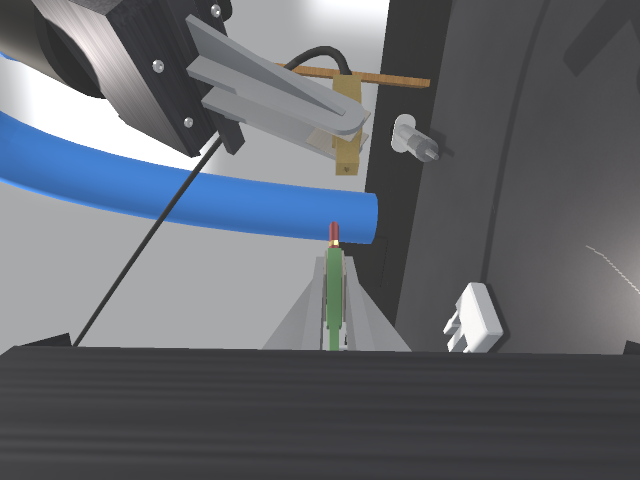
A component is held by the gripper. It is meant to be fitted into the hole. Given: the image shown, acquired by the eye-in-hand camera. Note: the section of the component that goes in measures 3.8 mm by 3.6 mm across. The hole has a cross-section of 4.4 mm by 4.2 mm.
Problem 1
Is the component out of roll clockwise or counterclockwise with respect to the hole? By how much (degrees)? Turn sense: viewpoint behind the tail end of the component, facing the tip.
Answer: Can't tell exactly from this view: probably between 32° clockwise and 13° counterclockwise. I'd look again from closer, or from another side.

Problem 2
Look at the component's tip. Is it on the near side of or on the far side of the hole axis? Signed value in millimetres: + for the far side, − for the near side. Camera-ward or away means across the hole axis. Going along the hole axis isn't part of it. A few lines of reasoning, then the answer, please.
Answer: Tip at (334, 222), hole at (347, 169)
Gap along the axis ≈ 22.8 mm
Pushed straight in, it lands at (334, 172)
Its miss has a component of 2.9 px to the far side
Scale that way ≈ 1.34 px/mm
Offset = 2.9 / 1.34 = 2.2 mm
Answer: 2.2

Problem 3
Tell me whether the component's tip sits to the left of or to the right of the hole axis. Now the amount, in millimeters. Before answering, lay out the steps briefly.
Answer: Tip at (334, 222), hole at (347, 169)
Gap along the axis ≈ 22.8 mm
Pushed straight in, it lands at (334, 172)
Its miss has a component of 12.8 px left
Scale that way ≈ 2.43 px/mm
Offset = 12.8 / 2.43 = 5.3 mm
Answer: 5.3 mm left
